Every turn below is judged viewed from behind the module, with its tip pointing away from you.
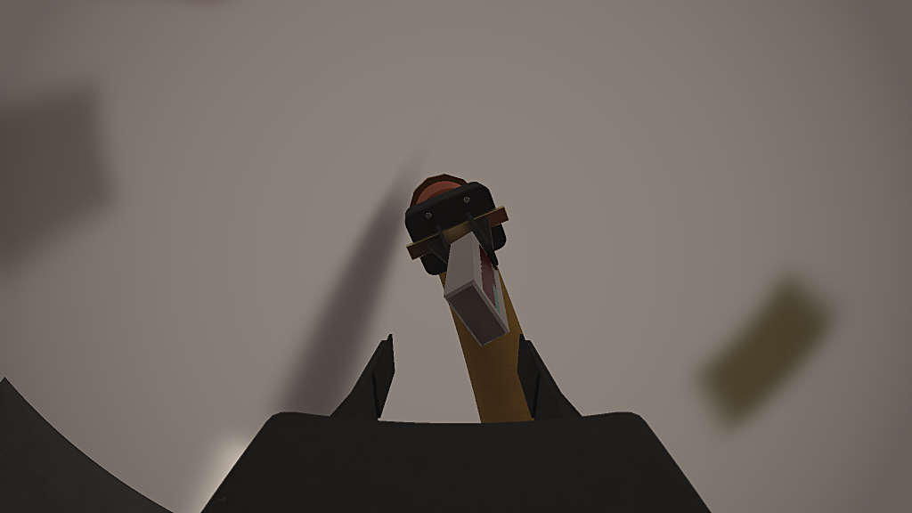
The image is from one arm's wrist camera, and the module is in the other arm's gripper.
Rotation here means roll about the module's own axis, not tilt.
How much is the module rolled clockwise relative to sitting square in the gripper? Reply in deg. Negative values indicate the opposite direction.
12
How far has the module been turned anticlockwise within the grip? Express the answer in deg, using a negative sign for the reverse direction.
-12
